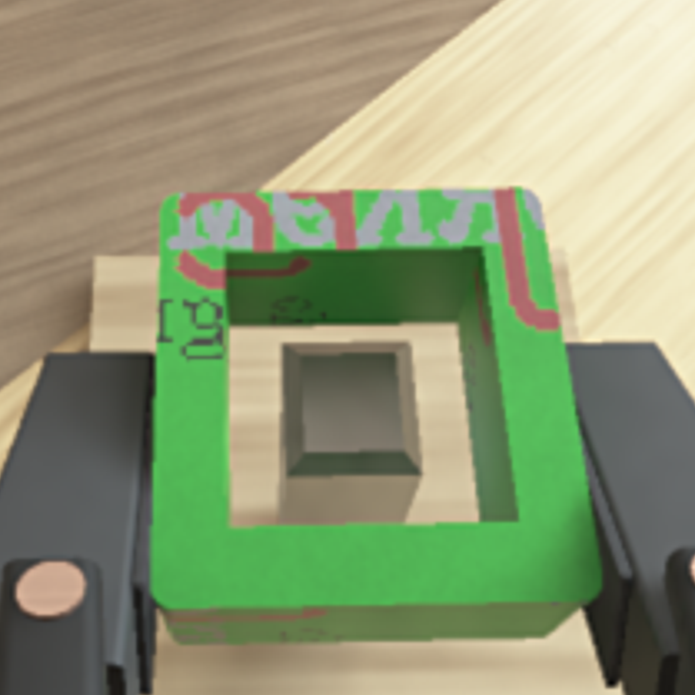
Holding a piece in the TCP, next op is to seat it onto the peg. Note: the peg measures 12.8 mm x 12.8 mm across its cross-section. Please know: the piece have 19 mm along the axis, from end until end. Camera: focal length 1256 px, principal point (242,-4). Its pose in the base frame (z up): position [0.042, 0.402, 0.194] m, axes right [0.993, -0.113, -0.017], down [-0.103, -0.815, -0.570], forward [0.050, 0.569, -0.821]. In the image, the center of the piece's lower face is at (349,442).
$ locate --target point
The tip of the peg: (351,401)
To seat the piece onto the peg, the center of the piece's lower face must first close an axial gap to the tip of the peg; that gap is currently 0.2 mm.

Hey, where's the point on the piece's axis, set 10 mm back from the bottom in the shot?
(356,410)
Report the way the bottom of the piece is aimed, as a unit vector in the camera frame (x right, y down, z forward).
[0.02, 0.57, 0.82]
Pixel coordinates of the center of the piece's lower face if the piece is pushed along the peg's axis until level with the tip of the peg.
(349,443)
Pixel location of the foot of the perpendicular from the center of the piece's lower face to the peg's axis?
(351,400)
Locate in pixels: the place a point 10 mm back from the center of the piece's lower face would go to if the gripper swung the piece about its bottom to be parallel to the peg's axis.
(355,410)
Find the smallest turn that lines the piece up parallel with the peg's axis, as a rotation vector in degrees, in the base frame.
[0, 0, 0]
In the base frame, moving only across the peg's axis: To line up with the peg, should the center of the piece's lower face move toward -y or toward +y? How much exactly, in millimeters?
3.8 mm +y
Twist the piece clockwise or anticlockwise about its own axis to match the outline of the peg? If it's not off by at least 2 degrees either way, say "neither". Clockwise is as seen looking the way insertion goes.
neither
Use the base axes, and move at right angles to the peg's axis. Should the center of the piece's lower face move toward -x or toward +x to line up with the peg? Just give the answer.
+x
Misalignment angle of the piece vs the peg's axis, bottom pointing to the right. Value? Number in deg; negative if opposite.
0
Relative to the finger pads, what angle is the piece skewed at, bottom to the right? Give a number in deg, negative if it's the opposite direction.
0
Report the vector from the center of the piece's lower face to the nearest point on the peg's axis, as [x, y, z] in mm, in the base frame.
[0.8, 3.8, 0.0]
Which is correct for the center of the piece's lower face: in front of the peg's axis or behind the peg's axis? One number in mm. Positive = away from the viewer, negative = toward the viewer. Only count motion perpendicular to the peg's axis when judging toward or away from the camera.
-3.9
